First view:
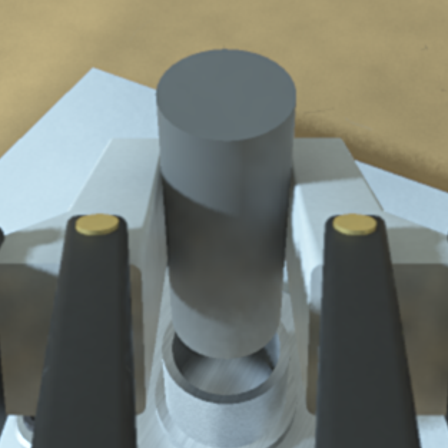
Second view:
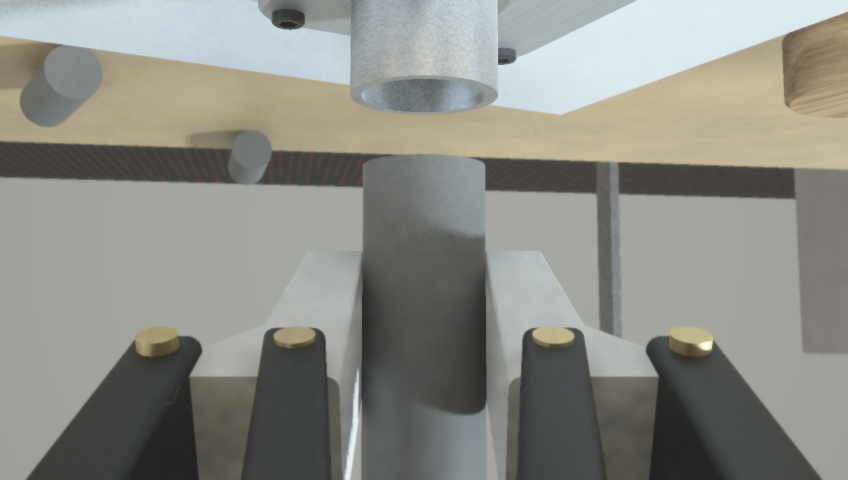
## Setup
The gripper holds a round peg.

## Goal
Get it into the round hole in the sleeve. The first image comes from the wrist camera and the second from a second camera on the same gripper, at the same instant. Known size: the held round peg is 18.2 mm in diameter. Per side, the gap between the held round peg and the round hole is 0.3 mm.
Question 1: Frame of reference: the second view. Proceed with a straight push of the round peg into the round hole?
Yes. It's lined up and straight, so guide it straight in.
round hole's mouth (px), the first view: [225, 346]
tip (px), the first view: [226, 311]
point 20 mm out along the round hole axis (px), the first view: [225, 275]
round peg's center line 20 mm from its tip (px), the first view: [226, 232]
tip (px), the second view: [424, 166]
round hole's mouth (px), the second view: [424, 96]
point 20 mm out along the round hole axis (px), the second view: [424, 227]
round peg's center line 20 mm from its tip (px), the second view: [424, 299]
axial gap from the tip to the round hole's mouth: 11 mm
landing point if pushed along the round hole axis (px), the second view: [424, 96]
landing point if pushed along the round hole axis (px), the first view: [226, 347]
